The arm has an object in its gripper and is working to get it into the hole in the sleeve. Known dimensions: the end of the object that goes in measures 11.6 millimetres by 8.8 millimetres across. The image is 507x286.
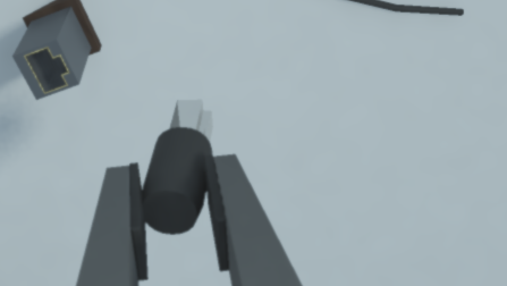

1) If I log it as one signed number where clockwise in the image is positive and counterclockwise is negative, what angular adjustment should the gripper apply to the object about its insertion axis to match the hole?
-17°

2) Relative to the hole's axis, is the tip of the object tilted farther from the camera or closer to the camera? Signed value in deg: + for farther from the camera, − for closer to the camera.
-7
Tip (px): [191, 118]
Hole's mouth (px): [46, 70]
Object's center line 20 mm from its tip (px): [181, 162]
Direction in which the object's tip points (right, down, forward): [0.10, -0.62, 0.78]
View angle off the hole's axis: 25°
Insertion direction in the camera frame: [-0.02, -0.54, 0.84]
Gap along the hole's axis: 20.8 mm
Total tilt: 9°
